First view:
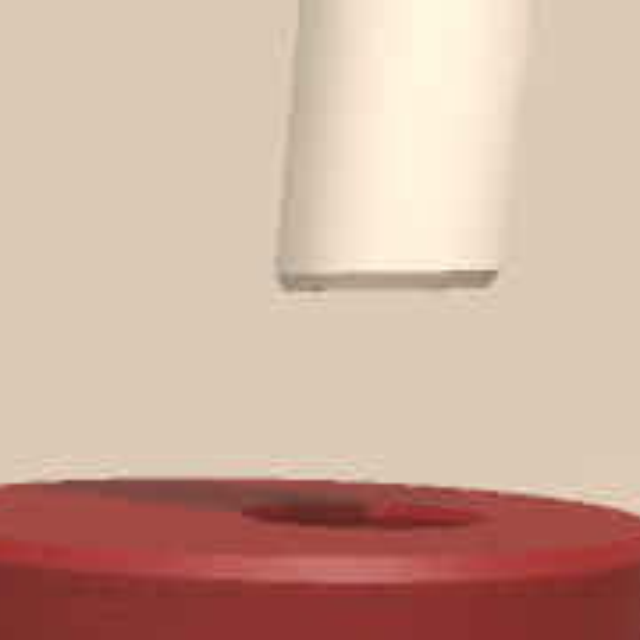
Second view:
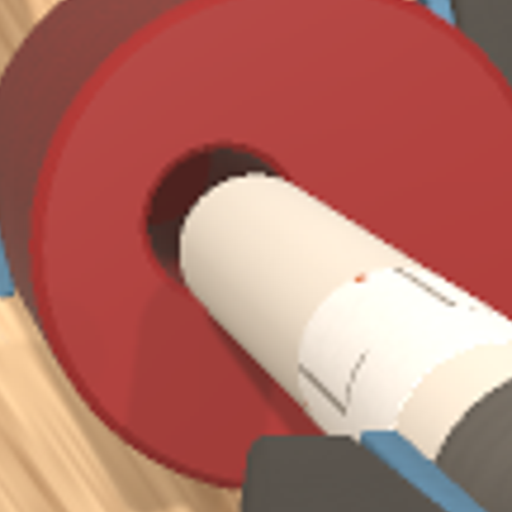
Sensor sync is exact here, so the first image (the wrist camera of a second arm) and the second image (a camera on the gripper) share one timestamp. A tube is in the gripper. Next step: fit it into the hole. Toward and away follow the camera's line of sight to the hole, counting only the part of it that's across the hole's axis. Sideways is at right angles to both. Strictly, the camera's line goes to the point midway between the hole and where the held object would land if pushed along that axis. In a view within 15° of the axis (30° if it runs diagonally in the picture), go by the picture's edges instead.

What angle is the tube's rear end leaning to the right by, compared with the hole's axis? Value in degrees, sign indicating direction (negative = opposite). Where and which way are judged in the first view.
0
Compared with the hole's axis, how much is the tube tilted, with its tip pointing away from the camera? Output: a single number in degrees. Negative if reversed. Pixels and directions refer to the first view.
0
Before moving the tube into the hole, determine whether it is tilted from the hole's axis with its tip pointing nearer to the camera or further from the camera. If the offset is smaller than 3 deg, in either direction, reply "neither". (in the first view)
neither
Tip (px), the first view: (384, 289)
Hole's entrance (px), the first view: (360, 515)
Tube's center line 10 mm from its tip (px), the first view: (402, 119)
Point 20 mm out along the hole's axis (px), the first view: (394, 189)
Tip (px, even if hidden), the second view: (251, 247)
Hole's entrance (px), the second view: (222, 223)
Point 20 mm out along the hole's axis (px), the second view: (264, 258)
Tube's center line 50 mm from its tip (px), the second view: (393, 362)
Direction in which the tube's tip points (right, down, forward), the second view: [0.01, -0.20, 0.98]
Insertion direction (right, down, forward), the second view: [0.01, -0.20, 0.98]
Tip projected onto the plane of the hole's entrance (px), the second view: (222, 223)
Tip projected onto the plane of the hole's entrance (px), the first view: (360, 515)
